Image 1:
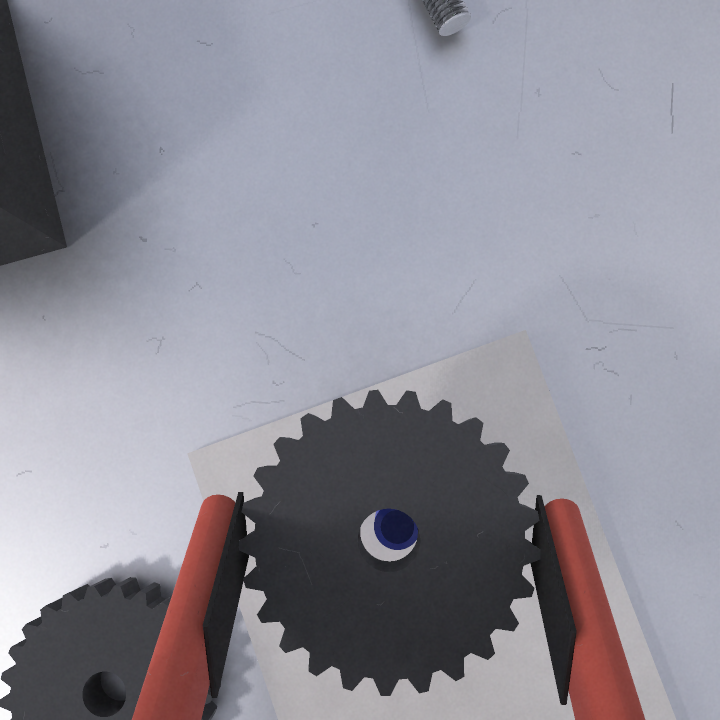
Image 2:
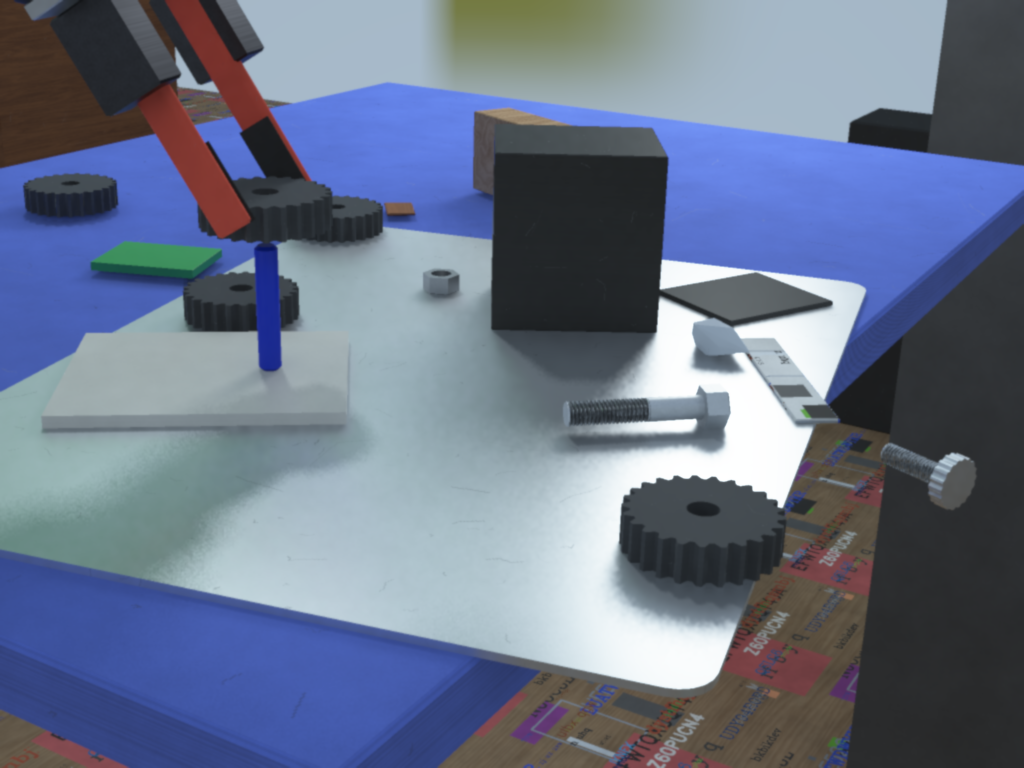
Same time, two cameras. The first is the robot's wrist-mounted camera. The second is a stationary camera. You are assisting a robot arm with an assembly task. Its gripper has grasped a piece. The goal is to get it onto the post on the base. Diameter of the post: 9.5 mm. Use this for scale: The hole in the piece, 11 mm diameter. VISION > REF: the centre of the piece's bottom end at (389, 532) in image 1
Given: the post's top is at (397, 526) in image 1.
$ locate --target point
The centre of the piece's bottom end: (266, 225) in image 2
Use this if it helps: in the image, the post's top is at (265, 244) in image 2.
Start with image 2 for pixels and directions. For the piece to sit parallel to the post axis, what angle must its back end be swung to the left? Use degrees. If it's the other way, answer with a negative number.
0
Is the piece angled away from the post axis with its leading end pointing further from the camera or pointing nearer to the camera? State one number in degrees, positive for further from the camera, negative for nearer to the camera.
0
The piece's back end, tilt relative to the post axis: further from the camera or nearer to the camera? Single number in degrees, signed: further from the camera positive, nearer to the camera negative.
0
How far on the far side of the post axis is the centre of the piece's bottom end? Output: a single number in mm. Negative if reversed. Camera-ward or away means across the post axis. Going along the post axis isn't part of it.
1.6
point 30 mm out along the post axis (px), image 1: (399, 544)
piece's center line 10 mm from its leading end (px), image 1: (389, 537)
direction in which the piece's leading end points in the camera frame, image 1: [0.03, 0.09, 1.00]
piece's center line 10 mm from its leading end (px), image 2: (265, 200)
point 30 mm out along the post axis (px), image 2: (263, 171)
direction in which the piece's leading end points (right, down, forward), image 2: [-0.03, 0.93, 0.36]
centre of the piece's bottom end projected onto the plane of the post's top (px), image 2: (266, 243)
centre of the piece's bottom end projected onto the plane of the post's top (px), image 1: (389, 528)
